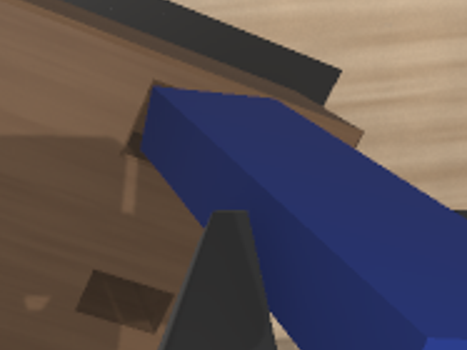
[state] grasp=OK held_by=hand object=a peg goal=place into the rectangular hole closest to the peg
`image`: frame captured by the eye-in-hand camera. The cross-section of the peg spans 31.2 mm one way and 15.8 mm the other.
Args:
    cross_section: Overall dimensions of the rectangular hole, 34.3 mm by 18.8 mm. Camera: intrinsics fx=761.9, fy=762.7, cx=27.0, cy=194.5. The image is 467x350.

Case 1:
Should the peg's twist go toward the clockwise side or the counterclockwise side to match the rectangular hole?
clockwise
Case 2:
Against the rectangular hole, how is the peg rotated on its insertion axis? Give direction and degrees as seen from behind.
Anticlockwise 14°
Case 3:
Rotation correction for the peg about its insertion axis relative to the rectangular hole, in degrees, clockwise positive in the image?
+14
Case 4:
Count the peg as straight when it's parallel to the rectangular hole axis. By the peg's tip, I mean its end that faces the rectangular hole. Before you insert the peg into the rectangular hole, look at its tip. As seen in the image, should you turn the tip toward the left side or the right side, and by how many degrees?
The right side, 2 degrees
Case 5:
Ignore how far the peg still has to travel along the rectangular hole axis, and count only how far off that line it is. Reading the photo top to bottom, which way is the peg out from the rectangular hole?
Toward the top
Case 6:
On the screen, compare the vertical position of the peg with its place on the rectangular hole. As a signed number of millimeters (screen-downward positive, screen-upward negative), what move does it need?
+5.0 mm
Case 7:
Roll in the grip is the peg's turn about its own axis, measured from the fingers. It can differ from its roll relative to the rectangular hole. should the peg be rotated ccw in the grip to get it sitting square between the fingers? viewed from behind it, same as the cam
yes
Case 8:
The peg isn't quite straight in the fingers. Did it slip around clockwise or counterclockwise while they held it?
It slipped around clockwise, 8 degrees.
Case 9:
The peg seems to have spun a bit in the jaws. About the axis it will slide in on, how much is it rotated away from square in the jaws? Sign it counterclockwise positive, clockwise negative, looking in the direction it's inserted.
-8°
